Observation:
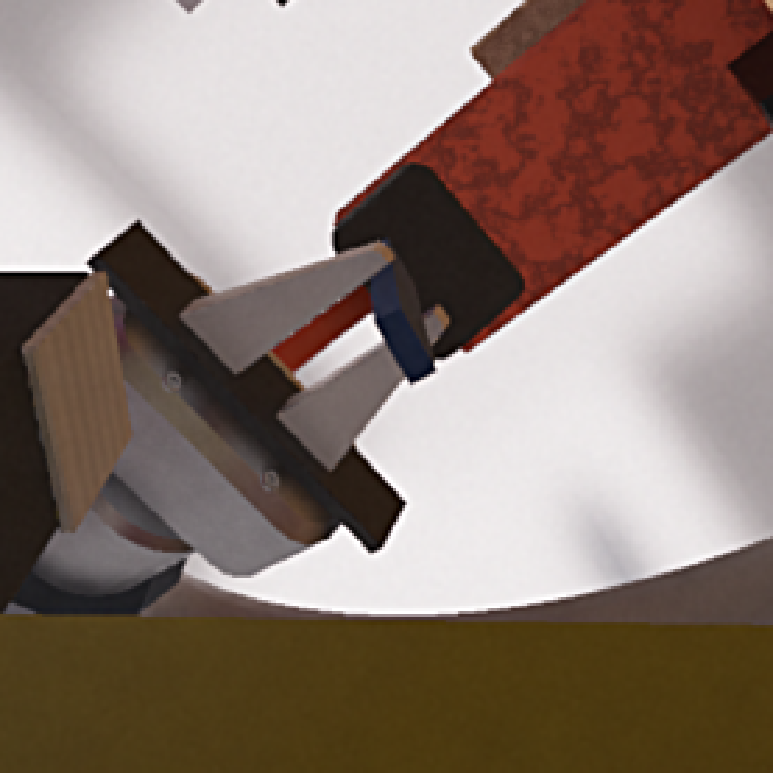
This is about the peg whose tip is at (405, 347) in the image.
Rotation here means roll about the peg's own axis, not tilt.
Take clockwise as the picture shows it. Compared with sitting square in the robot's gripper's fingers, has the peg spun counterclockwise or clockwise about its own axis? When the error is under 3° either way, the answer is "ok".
Clockwise

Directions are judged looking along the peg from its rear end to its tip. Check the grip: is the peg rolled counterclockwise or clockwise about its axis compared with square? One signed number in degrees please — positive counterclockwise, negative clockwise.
11.9

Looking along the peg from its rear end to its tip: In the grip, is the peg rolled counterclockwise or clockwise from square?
Counterclockwise
